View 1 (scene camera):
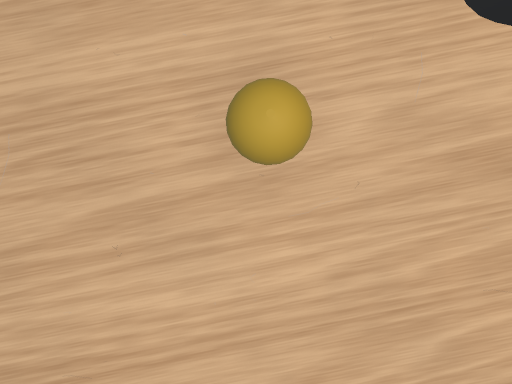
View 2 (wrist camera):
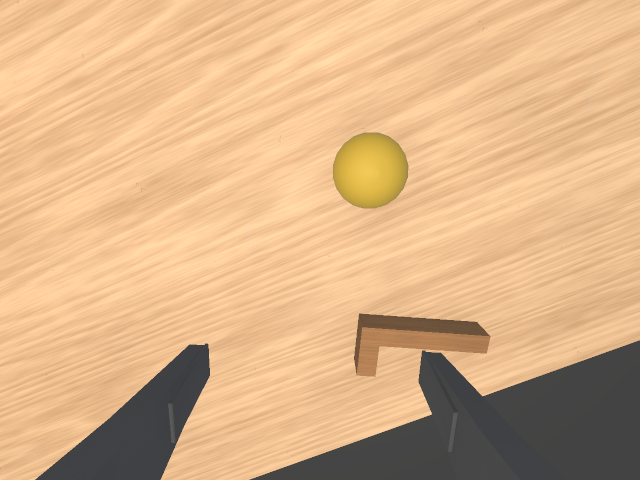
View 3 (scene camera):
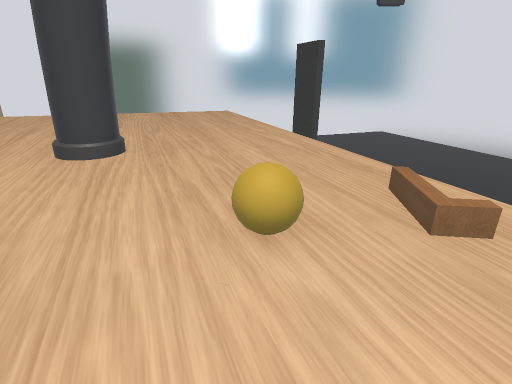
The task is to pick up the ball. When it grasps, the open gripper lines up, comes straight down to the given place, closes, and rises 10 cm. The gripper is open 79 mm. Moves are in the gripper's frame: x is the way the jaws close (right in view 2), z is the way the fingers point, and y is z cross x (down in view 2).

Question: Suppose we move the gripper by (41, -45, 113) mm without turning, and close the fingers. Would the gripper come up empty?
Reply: Yes.
